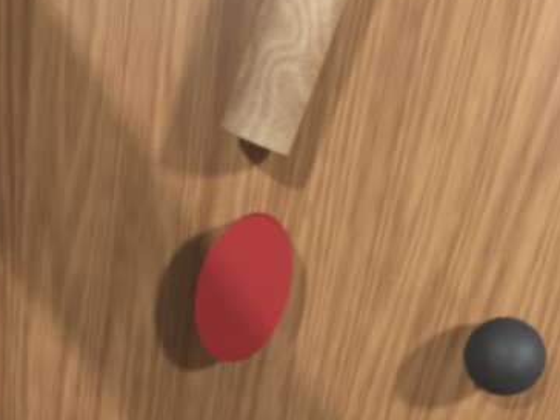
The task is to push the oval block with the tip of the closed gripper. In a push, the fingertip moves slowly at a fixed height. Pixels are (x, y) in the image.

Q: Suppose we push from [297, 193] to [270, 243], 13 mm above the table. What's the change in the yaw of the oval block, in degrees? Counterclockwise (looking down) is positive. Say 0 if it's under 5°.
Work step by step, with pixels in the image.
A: In the image, it goes mostly down.
The center of mass is at [244, 288].
The push's line passes through the center of mass.
Pushing down, through the center of mass, slides it with almost no turn.
Answer: 0
